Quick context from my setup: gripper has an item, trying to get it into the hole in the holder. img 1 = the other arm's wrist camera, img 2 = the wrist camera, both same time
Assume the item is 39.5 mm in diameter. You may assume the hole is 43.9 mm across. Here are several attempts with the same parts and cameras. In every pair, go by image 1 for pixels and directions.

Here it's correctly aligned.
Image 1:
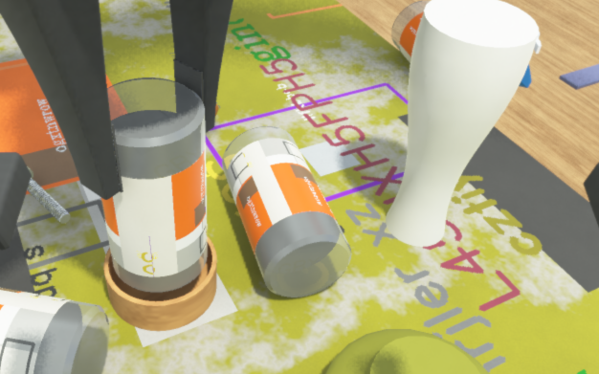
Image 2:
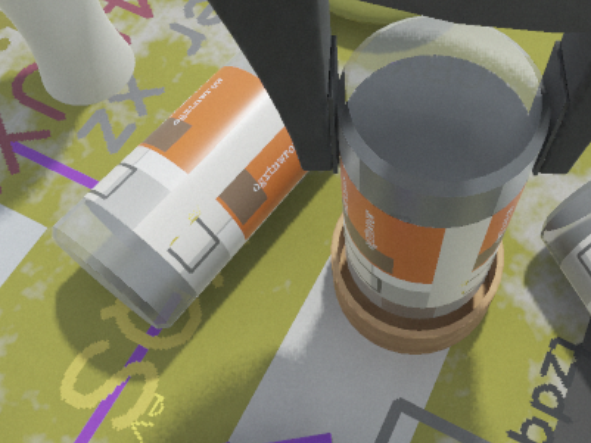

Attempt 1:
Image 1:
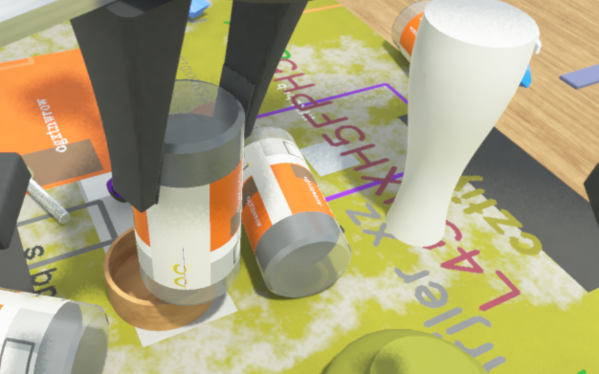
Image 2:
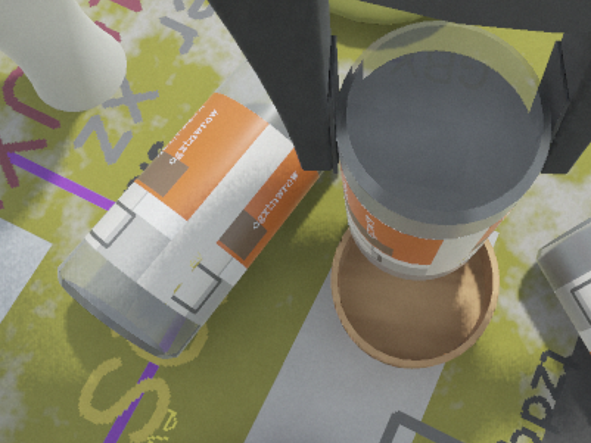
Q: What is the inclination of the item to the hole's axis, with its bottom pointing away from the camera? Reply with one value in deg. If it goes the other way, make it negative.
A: 0

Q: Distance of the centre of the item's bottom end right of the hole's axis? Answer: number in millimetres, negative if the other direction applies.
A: 11.7

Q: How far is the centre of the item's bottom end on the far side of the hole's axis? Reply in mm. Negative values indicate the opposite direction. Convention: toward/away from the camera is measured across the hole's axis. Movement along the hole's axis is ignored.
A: -13.1
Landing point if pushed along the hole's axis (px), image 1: (190,280)

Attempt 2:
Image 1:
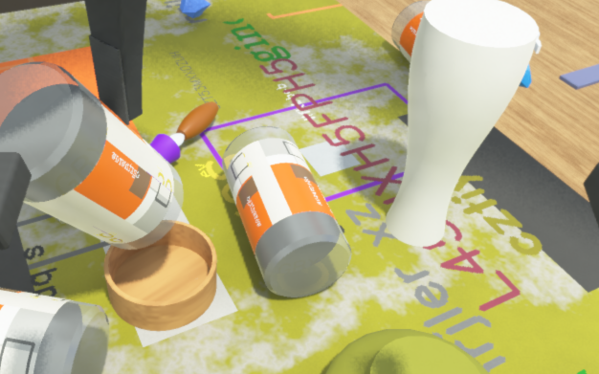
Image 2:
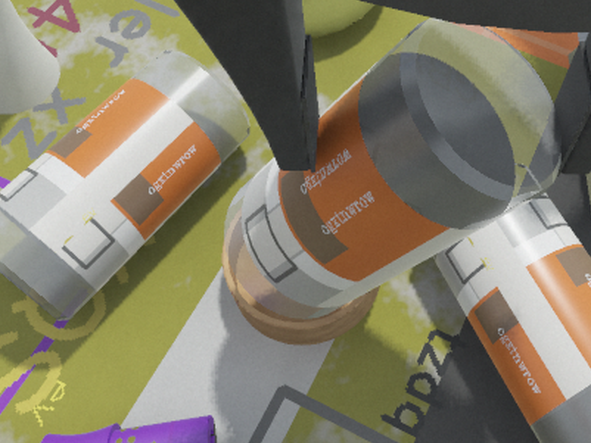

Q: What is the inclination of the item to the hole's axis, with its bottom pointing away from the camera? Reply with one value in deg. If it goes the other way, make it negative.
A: 24

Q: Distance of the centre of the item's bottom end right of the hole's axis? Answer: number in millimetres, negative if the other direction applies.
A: -6.2

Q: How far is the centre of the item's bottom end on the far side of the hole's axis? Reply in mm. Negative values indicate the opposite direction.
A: 7.3
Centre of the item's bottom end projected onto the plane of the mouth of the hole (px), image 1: (145,248)

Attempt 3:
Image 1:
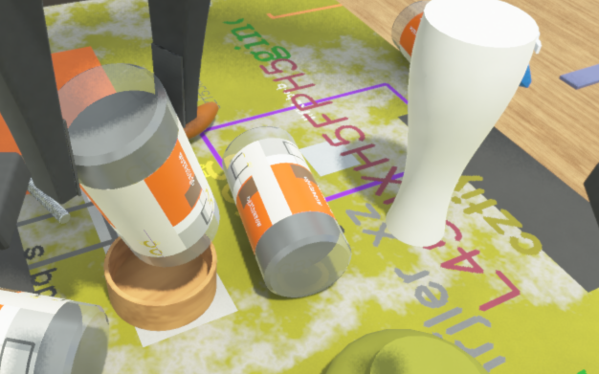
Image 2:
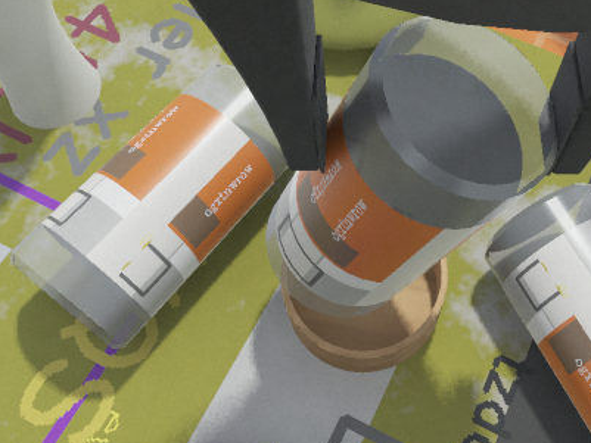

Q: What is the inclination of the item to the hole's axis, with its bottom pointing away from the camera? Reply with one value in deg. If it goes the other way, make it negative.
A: 14

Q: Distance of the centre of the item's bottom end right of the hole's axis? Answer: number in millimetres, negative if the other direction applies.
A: 6.6

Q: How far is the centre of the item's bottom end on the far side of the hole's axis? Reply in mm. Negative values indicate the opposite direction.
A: 3.6
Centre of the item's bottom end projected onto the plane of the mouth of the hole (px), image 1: (175,251)

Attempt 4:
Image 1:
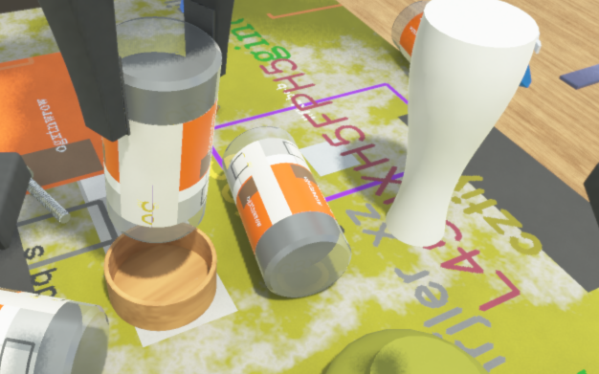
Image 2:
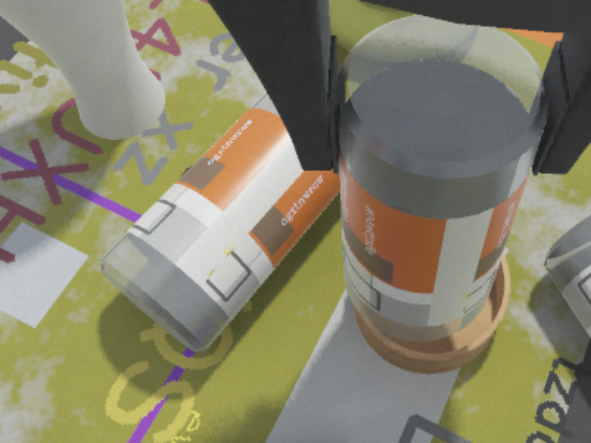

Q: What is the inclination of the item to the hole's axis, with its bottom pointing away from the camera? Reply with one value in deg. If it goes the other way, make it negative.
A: 5

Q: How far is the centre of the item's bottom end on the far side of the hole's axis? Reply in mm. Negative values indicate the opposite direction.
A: 8.2
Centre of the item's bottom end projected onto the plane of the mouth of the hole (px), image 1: (160,244)
